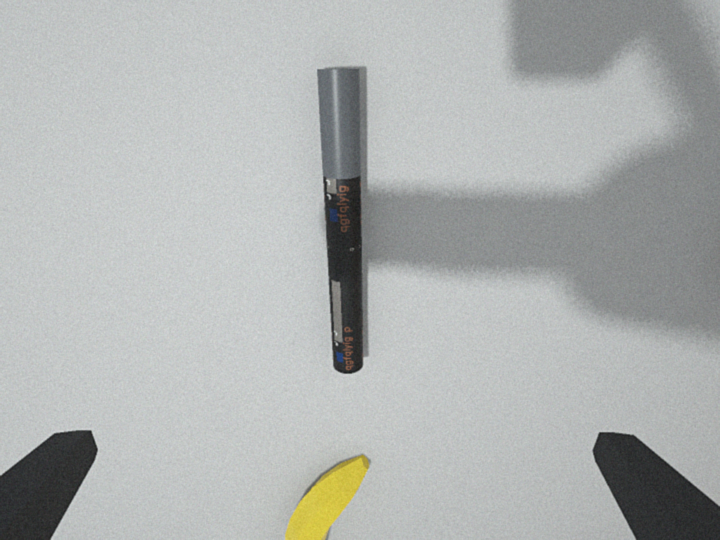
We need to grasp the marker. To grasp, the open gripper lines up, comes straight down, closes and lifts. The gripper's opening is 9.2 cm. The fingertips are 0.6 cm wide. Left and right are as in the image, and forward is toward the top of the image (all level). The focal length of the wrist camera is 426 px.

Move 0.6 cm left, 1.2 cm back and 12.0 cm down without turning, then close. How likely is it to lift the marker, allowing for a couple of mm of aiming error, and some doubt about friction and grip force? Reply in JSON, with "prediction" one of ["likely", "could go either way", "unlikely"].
{"prediction": "could go either way"}
